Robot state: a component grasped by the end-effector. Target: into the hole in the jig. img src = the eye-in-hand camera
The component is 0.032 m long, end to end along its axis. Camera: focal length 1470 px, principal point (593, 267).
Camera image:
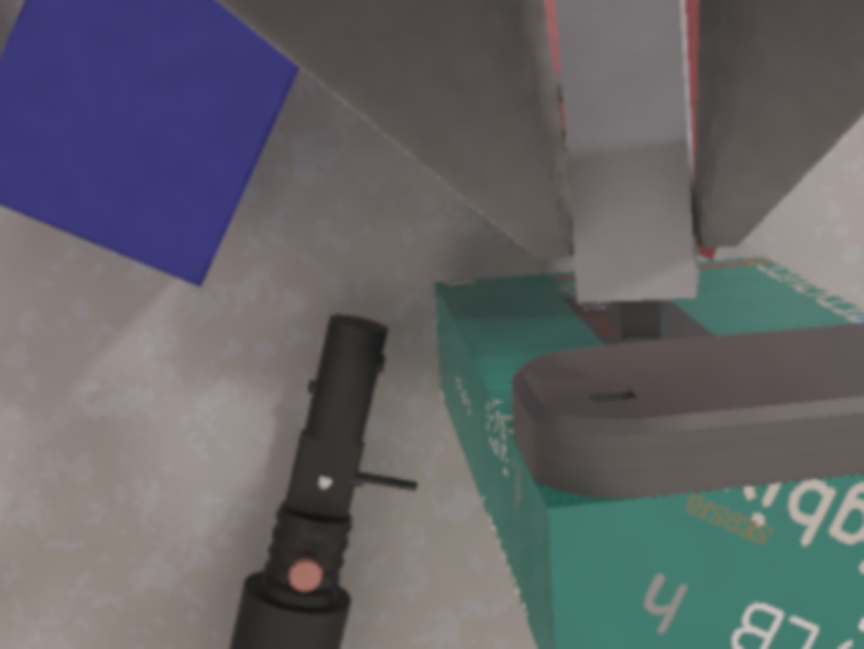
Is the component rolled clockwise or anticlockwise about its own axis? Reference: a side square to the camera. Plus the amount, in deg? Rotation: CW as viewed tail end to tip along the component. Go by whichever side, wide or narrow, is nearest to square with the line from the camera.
Unclear from this view: somewhere between 24° clockwise and 4° anticlockwise. I'd look again from closer, or from another side.
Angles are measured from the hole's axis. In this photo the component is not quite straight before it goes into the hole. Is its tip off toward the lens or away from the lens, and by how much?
Away from the lens, 4°
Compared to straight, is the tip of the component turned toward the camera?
No
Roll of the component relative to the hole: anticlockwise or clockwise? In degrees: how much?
Can't tell exactly from this view: probably between 21° clockwise and 8° anticlockwise. A closer look or another angle would help.
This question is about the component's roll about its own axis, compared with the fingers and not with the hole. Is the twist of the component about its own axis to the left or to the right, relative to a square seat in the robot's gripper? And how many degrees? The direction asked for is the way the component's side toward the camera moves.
Hard to tell from this view: probably between 24° left and 5° right. A closer look or another angle would help.
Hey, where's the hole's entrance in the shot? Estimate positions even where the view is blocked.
(610, 395)
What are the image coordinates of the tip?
(642, 333)
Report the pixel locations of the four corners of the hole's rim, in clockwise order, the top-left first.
(585, 393), (629, 389), (636, 398), (592, 402)
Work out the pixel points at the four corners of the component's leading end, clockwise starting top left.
(624, 330), (663, 328), (661, 337), (621, 338)
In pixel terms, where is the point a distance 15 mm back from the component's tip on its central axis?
(632, 173)
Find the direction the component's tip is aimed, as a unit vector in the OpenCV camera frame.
[0.07, 0.96, 0.25]
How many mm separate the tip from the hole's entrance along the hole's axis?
5.6 mm
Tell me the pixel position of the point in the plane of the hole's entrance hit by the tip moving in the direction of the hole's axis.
(644, 392)
